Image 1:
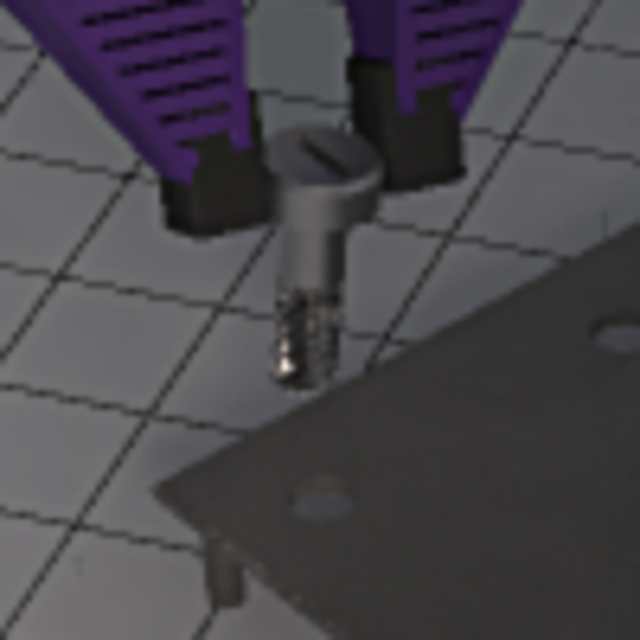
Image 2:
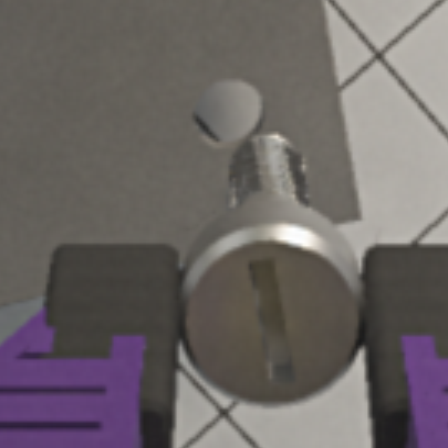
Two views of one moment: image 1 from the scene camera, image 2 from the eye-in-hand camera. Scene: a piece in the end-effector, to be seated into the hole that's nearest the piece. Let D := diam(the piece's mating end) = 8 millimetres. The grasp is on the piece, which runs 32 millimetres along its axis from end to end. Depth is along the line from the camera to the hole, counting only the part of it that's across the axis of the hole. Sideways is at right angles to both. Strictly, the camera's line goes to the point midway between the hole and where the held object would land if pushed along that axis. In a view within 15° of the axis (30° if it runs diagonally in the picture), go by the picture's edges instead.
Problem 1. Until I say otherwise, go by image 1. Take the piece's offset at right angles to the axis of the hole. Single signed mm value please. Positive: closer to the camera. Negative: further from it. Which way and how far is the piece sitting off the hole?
1.2
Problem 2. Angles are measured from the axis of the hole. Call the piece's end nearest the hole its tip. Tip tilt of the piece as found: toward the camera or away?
As found, the tip is tilted 4° toward the camera.
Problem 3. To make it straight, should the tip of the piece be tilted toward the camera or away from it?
The tip should be tilted 4° away from the camera.
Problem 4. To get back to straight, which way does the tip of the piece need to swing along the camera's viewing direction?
Away from the camera
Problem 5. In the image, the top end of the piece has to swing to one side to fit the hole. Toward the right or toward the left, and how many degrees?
Toward the left, 8°
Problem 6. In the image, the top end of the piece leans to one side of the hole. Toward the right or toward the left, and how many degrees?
Toward the right, 8°
